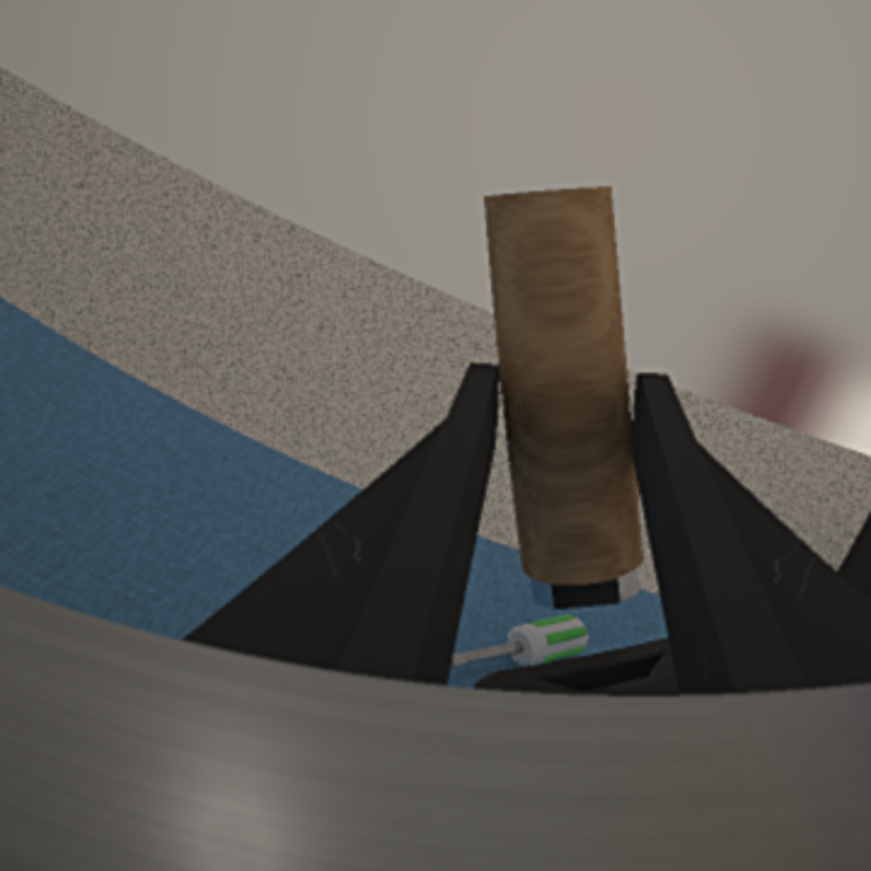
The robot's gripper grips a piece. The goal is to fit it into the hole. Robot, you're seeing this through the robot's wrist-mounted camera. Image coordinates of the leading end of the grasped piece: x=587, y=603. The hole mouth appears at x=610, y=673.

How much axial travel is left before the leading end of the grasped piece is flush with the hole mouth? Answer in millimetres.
12 mm

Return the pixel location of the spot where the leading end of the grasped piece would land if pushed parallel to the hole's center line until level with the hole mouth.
x=582, y=649

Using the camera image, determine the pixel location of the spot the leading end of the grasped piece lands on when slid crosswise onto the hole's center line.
x=615, y=626

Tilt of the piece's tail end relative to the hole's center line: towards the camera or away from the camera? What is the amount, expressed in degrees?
away, 8.1°

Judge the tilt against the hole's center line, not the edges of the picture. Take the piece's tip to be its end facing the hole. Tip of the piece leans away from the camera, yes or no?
No

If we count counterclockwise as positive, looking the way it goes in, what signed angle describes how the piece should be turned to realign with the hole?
20.3°

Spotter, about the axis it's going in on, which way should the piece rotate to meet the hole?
Counterclockwise

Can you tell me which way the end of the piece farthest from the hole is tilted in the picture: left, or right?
Left

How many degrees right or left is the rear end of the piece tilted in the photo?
10.1° left.

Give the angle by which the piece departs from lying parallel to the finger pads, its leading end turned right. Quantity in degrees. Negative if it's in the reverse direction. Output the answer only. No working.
8.4

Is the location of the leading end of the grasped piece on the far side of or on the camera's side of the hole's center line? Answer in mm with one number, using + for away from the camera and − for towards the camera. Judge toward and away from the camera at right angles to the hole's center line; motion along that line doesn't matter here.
7

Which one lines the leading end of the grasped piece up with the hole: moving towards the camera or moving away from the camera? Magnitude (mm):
towards, 7 mm
